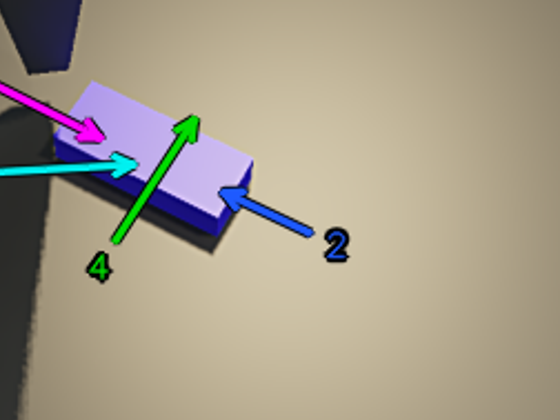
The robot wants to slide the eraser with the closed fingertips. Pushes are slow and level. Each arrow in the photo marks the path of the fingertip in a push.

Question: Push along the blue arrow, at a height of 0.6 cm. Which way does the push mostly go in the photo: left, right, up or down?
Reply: left

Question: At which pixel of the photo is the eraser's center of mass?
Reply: [153, 157]

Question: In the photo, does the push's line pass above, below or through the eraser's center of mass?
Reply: Through it

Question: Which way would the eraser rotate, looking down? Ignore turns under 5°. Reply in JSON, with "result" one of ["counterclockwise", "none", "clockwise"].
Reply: {"result": "none"}
